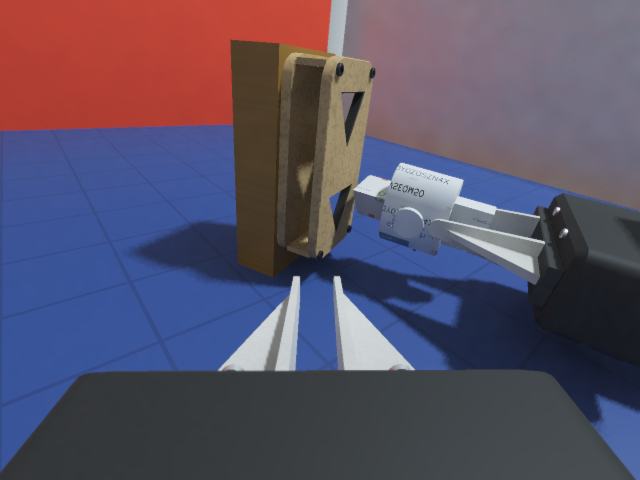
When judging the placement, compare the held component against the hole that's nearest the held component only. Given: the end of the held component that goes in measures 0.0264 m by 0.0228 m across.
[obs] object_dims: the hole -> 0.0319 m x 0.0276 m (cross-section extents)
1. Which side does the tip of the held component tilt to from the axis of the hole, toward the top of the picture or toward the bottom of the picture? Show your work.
Tip at (359, 192)
50 mm back along its center line: (436, 216)
If it were straight, that would be at (437, 212)
The difference has a component of 4.2 px toward the bottom of the picture
At about 1.71 px/mm, that's 4.2 / 1.71 = 2.5 mm
Its back end leans asin(2.5 / 50) = 3° that way, so its tip points toward the top of the picture
Answer: up
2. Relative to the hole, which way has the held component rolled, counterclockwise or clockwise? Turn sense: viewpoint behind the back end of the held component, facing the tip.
counterclockwise
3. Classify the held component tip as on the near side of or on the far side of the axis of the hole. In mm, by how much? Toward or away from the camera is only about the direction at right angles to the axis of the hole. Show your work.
Tip at (359, 192), hole at (339, 205)
Gap along the axis ≈ 6.0 mm
Pushed straight in, it lands at (351, 190)
Its miss has a component of 7.4 px to the far side
Scale that way ≈ 0.53 px/mm
Offset = 7.4 / 0.53 = 14.0 mm
Answer: far side, 14.0 mm
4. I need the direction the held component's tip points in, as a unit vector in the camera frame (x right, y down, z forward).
[-0.87, -0.34, 0.37]
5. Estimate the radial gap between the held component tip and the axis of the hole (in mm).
17.8 mm
